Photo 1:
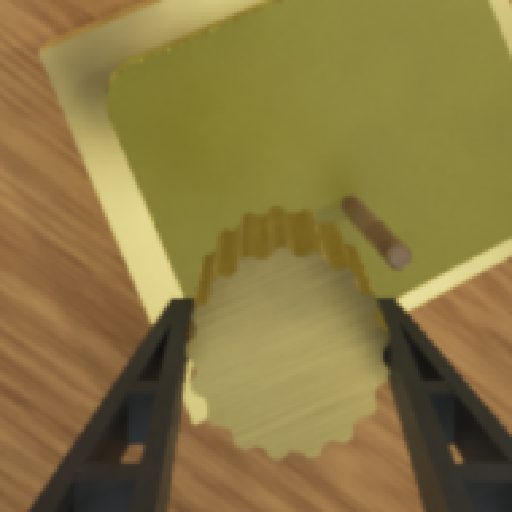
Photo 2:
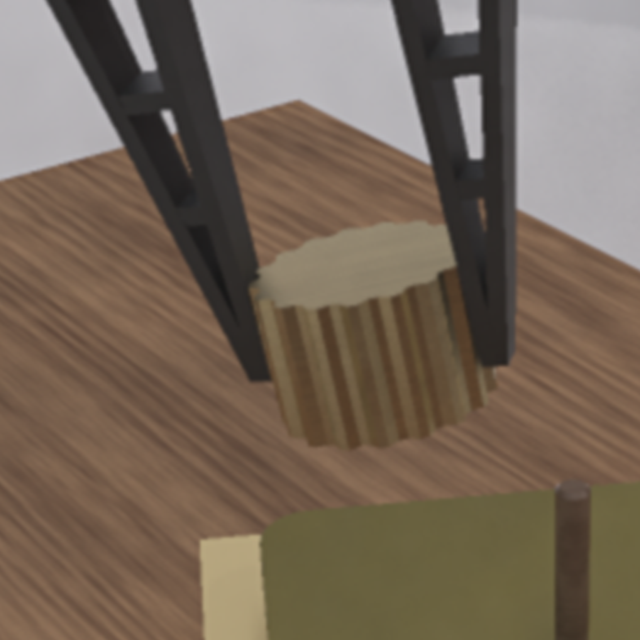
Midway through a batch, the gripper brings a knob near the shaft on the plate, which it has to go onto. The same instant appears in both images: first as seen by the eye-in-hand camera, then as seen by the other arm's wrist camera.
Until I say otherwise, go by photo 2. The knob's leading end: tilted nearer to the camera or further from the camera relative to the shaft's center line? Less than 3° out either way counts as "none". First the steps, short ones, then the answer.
If it were straight, the knob would be seen about 62° from end-on
It's seen about 67° from end-on
Its tail end leans 67 - 62 = 5° further from the camera, so its leading end points nearer to the camera
=> Nearer
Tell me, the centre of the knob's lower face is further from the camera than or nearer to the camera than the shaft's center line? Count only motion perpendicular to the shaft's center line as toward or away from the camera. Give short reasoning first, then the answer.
Photo 2: leading end at (390, 400), shaft at (573, 486)
Photo 1: leading end at (282, 294), shaft at (400, 258)
Let g be the gap along the axis, d the offset away from photo 2's camera, and s the offset to the right in photo 2
s ≈ -25.7 mm
In photo 2 it looks 12.0 mm out along the axis: 0.86 g + 0.51 d + 0.03 s = 12.0
In photo 1 it looks -10.0 mm out along the axis: 0.5 g - 0.77 d + 0.4 s = -10.0
Solving: g = 10.9 mm, d = 6.7 mm
=> Further
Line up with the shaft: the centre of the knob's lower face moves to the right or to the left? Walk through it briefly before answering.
Leading end at (390, 400), shaft at (573, 486)
Gap along the axis ≈ 10.8 mm
Pushed straight on, it lands at (393, 466)
Its miss has a component of 179.6 px to the left
Scale that way ≈ 6.98 px/mm
Offset = 179.6 / 6.98 = 25.7 mm
=> Right
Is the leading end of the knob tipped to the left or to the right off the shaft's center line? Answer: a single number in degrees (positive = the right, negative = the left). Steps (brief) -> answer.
Leading end at (390, 400)
20 mm back along its center line: (361, 269)
If it were straight, that would be at (384, 271)
The difference has a component of 23.8 px to the left
At about 7.27 px/mm, that's 23.8 / 7.27 = 3.3 mm
Its tail end leans asin(3.3 / 20) = 9° that way, so its leading end points to the right
=> 9
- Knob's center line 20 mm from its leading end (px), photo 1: (287, 349)
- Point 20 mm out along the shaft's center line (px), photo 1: (442, 304)
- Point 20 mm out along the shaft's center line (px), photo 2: (574, 360)
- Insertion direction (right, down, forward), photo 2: [0.03, 0.85, 0.53]
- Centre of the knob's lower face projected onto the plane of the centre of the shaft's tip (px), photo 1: (270, 268)
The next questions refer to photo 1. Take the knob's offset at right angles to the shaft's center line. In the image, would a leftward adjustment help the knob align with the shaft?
No
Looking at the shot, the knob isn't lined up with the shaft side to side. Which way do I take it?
Right
